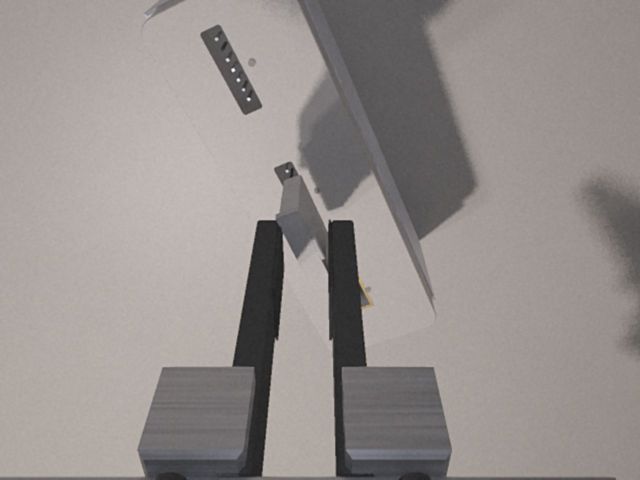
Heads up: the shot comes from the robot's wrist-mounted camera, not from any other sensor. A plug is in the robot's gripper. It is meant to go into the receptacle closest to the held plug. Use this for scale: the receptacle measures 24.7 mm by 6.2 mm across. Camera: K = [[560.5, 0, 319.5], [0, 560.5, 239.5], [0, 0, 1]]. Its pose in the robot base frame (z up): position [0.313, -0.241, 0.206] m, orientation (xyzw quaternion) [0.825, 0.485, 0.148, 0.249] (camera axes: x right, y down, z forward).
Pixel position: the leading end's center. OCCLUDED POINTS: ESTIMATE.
(308, 211)
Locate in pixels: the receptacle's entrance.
(299, 197)
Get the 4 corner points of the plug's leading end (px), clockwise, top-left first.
(283, 180), (301, 173), (331, 240), (315, 245)
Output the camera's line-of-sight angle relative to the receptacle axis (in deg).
29
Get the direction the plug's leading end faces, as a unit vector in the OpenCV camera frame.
[0.01, -0.55, 0.83]
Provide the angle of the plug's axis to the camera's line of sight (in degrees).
31
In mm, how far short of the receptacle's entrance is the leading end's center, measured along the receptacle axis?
10.2 mm
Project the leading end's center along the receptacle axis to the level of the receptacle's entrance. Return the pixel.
(308, 194)
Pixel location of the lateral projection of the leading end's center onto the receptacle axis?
(298, 214)
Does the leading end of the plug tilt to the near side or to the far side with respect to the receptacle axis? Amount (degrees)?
0 deg
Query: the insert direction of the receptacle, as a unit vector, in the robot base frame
[0.00, 0.00, -1.00]
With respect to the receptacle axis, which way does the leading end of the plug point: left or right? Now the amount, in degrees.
1 deg right
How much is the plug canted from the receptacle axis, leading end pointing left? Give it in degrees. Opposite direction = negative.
-1
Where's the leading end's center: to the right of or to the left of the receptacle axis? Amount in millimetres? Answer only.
2.8 mm right
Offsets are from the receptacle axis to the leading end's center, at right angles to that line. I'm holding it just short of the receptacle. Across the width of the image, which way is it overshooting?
To the right.
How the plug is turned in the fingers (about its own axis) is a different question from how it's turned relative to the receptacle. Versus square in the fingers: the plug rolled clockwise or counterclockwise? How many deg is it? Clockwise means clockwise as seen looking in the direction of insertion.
22 deg counterclockwise
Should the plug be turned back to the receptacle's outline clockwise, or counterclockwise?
counterclockwise
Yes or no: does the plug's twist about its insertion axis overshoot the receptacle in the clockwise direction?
Yes
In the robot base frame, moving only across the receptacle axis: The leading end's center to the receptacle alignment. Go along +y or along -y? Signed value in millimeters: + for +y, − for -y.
-3.0
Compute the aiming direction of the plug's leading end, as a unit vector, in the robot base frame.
[0.01, 0.01, -1.00]
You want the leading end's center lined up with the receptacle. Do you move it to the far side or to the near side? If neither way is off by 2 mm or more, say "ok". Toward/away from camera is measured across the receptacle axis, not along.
ok
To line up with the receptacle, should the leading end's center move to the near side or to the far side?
far side
